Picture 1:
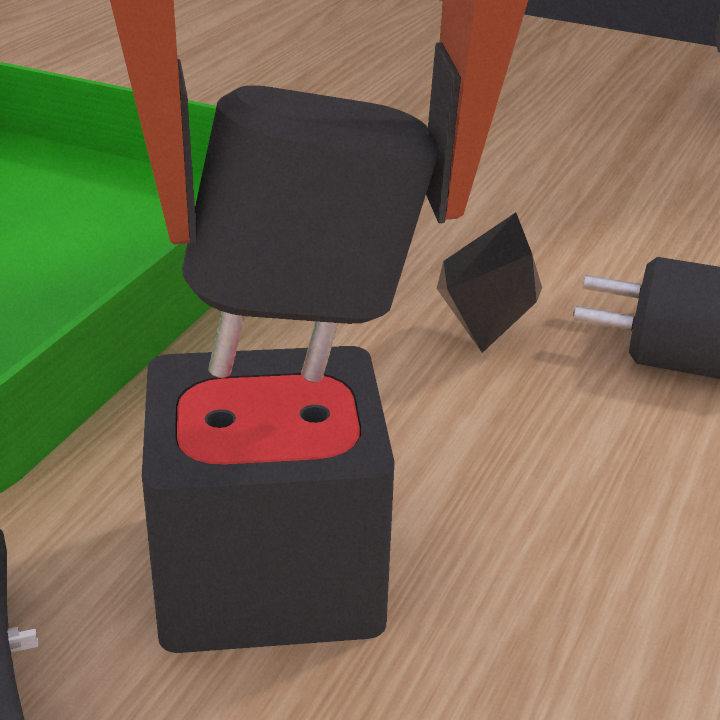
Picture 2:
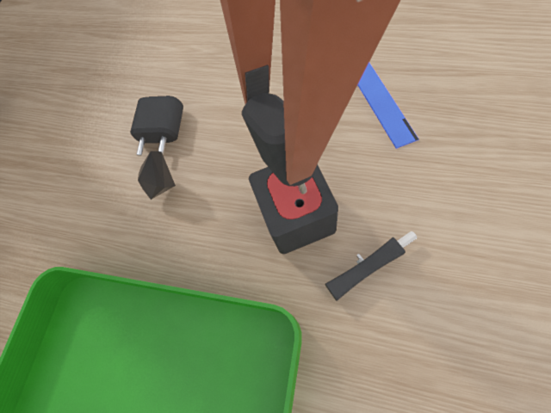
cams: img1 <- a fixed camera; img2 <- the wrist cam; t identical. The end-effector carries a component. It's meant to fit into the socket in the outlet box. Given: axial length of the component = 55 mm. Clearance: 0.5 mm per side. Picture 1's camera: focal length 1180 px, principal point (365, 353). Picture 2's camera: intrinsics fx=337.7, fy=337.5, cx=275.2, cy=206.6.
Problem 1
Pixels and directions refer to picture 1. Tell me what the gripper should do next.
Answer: Tilt the component's tail end 14 degrees left and 4 degrees to the near side, pivoting on its bottom. Turn it 12 degrees clockwise, as seen from its tail end. Shift the component 1.9 mm to the far side. Then slide it straight in.
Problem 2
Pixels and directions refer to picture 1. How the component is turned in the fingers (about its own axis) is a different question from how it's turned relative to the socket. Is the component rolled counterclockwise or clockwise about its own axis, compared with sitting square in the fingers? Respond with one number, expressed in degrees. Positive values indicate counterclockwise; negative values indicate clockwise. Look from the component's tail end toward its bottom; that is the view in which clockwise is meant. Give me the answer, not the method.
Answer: 7
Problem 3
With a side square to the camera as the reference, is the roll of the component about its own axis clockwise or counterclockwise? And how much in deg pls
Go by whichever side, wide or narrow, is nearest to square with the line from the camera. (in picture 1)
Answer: Counterclockwise, 23 degrees
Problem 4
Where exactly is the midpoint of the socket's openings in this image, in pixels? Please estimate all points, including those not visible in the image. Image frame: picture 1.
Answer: (267, 415)
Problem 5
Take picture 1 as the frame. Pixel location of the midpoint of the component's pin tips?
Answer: (265, 375)
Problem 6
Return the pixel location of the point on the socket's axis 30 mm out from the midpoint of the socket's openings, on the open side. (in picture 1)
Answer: (264, 287)
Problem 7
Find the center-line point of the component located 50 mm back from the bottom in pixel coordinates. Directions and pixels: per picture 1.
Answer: (328, 135)
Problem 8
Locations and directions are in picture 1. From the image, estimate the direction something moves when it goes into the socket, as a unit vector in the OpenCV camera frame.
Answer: [-0.02, 0.83, 0.55]
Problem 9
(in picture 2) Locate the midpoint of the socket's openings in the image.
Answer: (293, 190)
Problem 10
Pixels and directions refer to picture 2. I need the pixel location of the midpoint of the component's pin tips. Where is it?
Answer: (295, 182)
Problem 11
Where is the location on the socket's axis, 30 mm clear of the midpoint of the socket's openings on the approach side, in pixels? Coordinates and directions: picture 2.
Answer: (289, 167)
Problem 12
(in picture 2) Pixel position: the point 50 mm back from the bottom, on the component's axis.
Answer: (272, 120)
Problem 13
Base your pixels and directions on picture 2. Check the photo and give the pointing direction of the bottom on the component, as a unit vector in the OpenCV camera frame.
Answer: [0.27, 0.55, 0.79]
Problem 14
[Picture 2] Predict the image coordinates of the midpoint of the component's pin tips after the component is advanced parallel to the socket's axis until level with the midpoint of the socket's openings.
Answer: (296, 189)
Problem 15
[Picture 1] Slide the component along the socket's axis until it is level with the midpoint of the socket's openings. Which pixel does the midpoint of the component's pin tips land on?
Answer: (267, 421)
